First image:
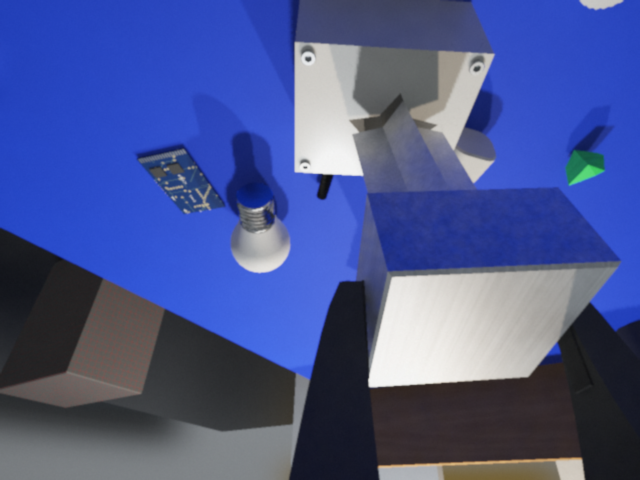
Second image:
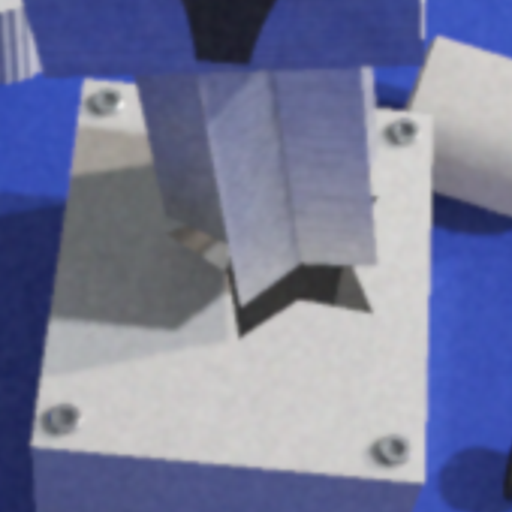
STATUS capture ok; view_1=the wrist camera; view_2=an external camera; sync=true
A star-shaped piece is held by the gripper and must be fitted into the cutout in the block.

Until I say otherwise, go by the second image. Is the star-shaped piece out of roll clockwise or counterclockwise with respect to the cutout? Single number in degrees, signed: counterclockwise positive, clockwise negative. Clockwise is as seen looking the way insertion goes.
2
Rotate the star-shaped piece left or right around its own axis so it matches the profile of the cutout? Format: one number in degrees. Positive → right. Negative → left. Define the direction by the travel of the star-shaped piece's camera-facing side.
-2
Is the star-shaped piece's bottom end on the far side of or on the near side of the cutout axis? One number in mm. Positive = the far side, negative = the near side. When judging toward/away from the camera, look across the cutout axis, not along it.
1.2
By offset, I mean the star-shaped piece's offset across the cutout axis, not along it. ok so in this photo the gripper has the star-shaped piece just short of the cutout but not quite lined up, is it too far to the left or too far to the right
too far to the left
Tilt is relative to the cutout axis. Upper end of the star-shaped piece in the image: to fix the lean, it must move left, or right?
right
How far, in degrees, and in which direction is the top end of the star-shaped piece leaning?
11° to the left
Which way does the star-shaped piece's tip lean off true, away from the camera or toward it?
Toward
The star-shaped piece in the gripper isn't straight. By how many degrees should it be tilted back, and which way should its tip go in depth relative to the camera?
4°, tip away from the camera
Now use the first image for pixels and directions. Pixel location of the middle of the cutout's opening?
(390, 134)
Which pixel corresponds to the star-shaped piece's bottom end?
(395, 146)
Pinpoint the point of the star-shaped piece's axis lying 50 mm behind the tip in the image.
(422, 213)
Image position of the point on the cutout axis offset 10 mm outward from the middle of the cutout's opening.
(392, 147)
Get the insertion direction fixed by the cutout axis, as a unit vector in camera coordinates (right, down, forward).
[0.02, -0.82, 0.58]
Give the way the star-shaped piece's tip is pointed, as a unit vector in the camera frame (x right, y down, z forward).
[-0.07, -0.70, 0.71]
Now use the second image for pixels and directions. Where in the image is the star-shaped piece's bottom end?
(282, 212)
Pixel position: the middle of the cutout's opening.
(282, 244)
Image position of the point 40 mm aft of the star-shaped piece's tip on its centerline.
(262, 73)
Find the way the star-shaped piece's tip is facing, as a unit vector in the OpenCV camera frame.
[0.09, 0.60, 0.80]
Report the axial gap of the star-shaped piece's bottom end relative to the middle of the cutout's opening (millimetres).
9.9 mm
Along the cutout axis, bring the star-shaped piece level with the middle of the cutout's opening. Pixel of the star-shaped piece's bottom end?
(278, 238)
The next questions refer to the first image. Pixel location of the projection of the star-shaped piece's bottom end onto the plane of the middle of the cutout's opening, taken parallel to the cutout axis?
(393, 132)
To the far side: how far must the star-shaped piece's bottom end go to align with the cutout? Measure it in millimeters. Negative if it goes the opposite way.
0.5
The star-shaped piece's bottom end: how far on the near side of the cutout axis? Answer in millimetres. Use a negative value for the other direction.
0.5
